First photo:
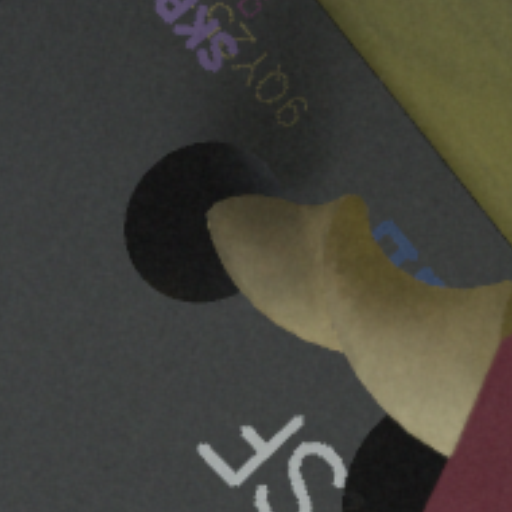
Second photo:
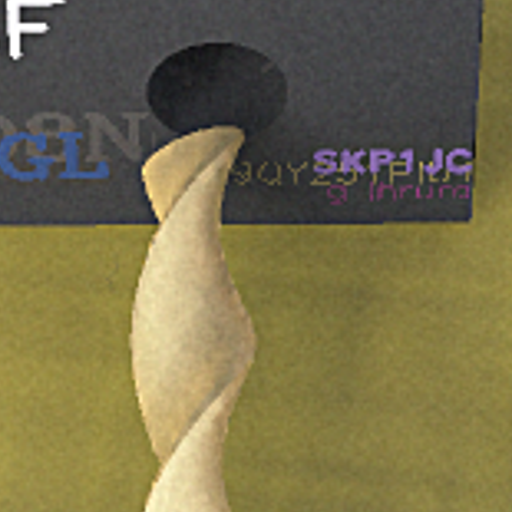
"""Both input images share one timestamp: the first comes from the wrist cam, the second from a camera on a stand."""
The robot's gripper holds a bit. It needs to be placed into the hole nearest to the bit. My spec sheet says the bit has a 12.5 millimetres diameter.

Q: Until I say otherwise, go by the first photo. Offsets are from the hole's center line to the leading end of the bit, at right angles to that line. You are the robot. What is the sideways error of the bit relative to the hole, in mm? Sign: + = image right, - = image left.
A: +4.4 mm
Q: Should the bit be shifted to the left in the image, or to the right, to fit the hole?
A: It should be shifted to the left.
